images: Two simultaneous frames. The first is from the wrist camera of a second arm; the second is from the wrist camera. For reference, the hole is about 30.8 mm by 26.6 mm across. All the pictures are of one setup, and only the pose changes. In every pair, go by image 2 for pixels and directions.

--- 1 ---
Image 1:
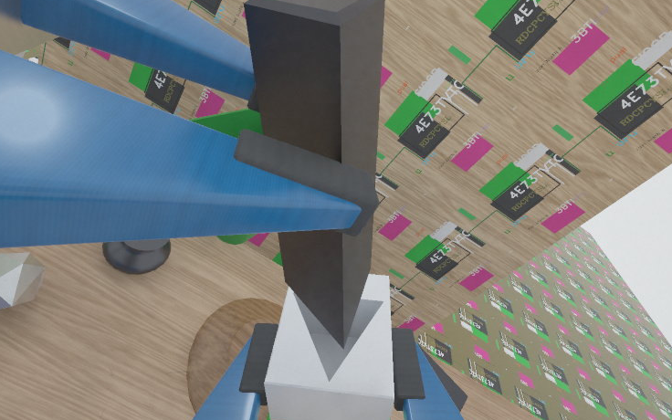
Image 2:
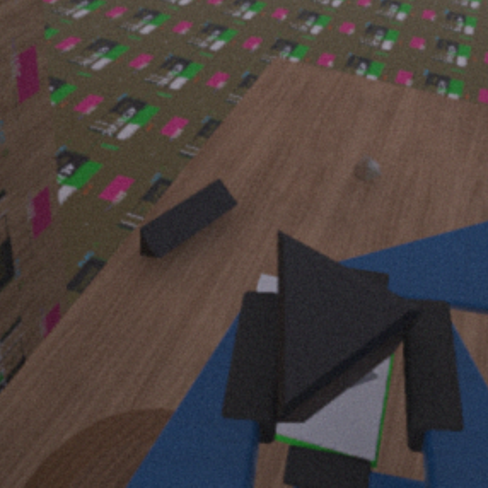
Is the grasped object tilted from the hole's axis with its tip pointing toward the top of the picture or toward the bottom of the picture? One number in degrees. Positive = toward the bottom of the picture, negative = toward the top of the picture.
-2
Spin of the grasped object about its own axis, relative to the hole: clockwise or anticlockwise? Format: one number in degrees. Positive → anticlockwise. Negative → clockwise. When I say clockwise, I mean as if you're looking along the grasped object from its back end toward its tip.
16
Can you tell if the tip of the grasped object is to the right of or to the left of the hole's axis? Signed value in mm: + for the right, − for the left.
6

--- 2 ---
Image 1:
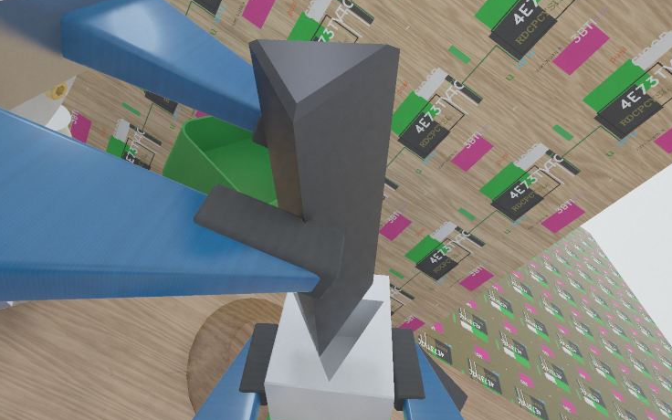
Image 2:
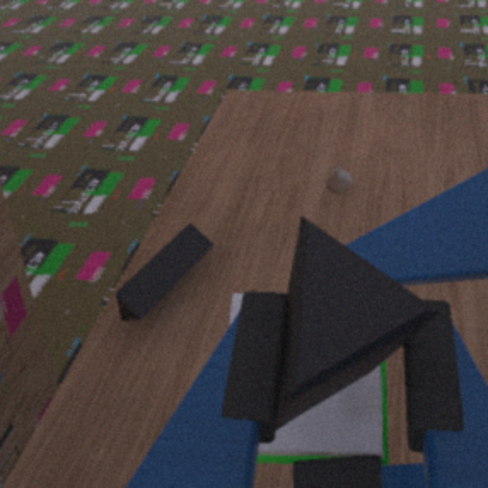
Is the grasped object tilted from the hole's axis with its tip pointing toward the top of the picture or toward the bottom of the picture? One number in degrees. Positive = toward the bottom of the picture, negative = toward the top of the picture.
-1
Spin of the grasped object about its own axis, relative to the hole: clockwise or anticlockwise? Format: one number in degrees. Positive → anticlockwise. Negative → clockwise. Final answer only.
-2
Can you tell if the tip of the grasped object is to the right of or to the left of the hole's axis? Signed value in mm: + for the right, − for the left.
3

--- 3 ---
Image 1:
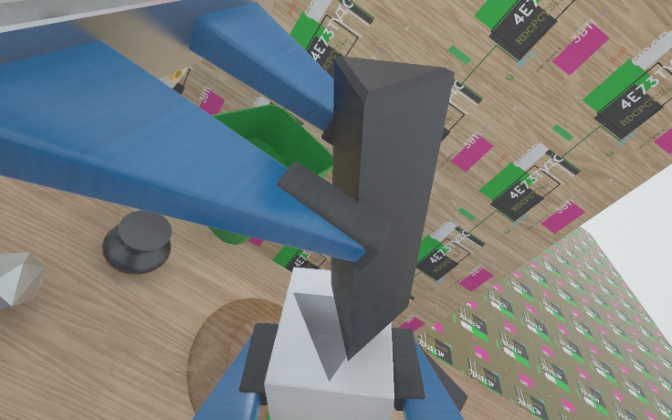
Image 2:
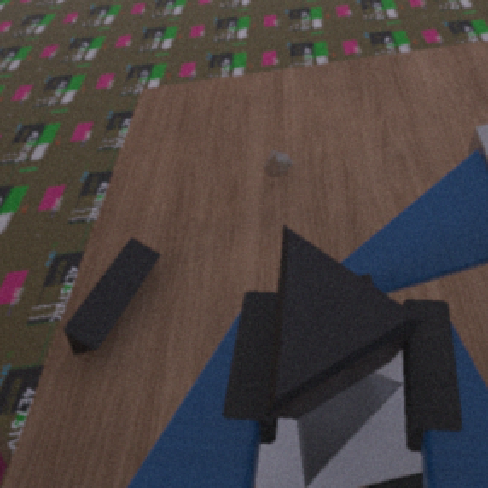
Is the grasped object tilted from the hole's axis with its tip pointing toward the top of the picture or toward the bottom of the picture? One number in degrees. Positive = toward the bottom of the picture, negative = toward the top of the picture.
0
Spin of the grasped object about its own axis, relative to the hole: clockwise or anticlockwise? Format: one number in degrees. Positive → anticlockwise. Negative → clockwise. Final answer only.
-14
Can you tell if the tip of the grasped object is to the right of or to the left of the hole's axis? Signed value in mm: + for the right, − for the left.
0

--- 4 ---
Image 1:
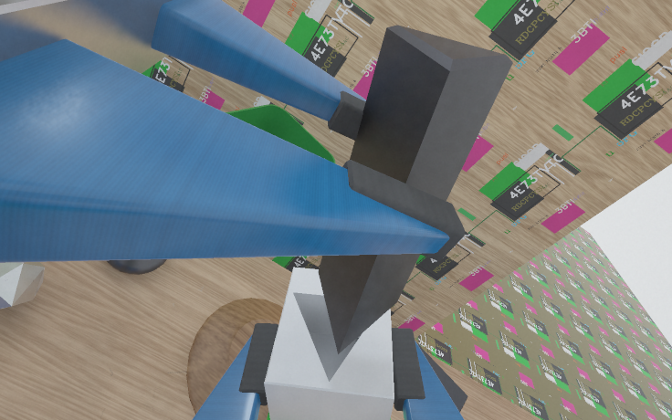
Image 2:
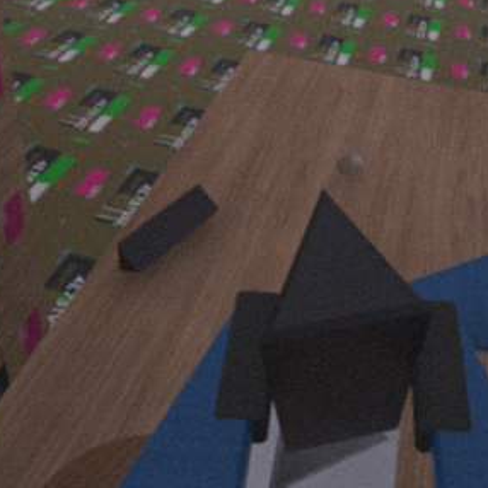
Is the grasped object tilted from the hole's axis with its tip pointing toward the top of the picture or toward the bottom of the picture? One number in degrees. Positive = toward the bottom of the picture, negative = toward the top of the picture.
11
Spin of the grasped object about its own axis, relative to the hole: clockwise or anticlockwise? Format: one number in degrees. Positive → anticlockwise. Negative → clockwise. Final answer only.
-10
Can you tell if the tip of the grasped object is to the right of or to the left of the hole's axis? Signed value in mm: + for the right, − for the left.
5
